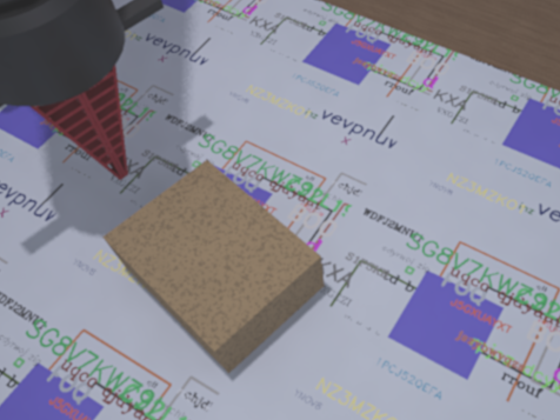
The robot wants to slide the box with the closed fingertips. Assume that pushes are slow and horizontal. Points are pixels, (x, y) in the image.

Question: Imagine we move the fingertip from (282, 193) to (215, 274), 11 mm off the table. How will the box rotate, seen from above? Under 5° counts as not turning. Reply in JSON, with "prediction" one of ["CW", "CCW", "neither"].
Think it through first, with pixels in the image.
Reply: In the image, it goes mostly down.
The center of mass is at (217, 262). Projected to the push's height, it's at (220, 268).
The push's line passes through the center of mass.
Pushing down, through the center of mass, slides it with almost no turn.
Answer: {"prediction": "neither"}
